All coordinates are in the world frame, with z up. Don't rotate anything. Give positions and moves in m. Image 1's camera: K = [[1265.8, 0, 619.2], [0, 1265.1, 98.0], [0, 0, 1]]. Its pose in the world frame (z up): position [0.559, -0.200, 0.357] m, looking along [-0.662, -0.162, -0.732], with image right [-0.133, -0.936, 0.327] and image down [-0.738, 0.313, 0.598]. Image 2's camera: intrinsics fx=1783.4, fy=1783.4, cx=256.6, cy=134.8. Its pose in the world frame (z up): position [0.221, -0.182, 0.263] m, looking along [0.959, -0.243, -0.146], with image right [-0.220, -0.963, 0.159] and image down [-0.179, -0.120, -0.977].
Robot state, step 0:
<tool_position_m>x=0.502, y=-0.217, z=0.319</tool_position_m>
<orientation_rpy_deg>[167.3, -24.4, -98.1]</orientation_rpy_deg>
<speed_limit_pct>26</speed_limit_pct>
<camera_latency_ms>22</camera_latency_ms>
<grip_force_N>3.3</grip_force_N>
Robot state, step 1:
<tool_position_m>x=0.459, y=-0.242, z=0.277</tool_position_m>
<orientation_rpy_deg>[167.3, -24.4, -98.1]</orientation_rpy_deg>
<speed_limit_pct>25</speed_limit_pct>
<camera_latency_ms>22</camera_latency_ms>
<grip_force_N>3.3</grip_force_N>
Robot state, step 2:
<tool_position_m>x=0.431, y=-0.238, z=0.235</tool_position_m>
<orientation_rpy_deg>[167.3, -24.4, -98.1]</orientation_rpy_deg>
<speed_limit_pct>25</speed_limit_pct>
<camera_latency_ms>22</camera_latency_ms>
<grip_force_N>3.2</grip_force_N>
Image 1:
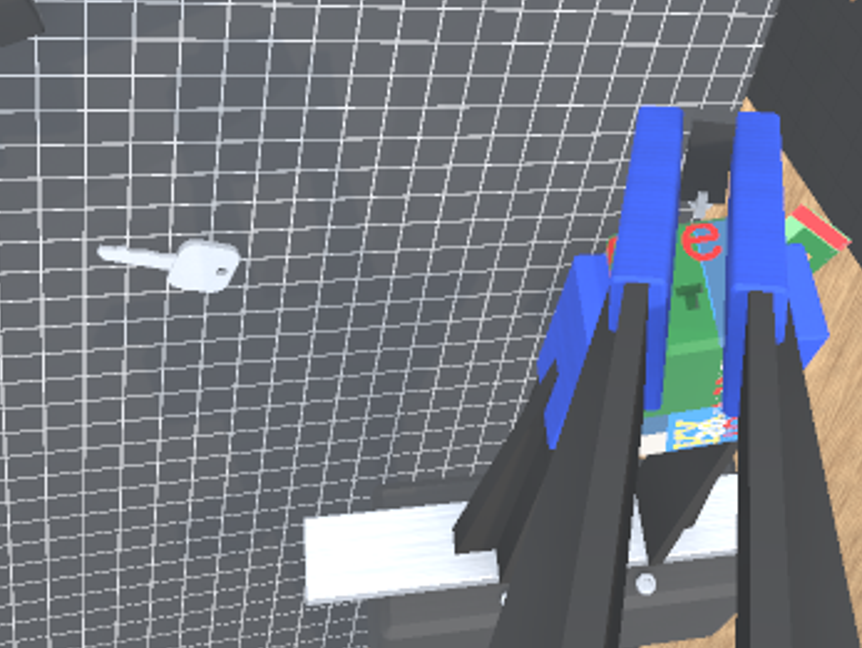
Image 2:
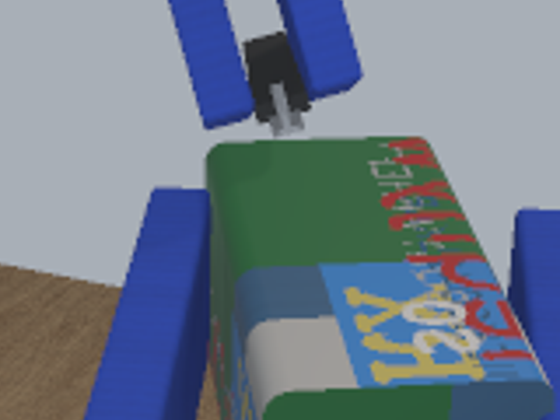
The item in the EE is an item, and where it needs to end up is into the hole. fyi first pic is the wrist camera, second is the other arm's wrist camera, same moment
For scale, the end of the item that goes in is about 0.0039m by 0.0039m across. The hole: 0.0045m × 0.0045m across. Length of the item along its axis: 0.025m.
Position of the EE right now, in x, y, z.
x=0.431, y=-0.238, z=0.235
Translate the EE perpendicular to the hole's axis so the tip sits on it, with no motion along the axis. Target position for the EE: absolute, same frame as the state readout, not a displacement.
x=0.431, y=-0.237, z=0.236
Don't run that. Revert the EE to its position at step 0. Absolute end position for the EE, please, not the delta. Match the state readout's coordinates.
x=0.502, y=-0.217, z=0.319
